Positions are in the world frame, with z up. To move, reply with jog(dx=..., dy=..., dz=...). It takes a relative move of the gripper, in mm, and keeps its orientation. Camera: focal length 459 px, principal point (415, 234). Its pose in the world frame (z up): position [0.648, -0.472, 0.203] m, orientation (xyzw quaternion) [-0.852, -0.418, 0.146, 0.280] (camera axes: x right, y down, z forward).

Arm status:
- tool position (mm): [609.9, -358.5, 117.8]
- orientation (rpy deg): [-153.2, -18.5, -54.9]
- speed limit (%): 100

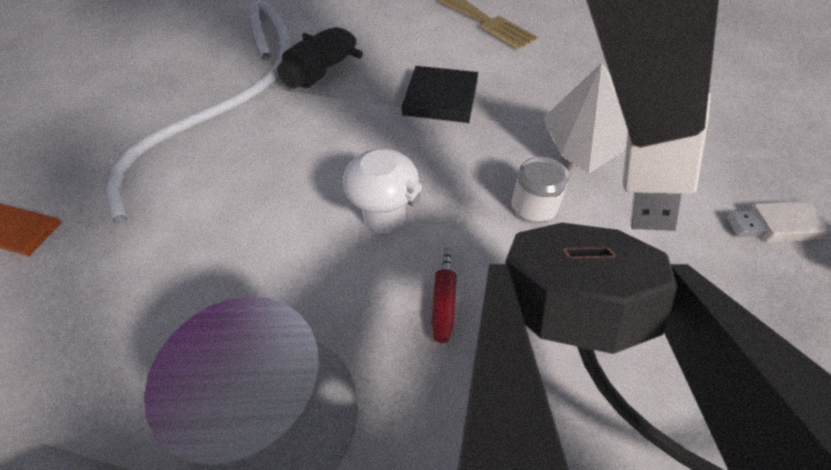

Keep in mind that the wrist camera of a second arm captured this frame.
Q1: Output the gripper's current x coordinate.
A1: 609.9
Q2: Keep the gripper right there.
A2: jog(dx=0.0, dy=0.0, dz=0.0)
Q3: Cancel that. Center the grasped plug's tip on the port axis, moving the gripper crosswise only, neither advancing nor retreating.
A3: jog(dx=-6.1, dy=-22.5, dz=4.7)
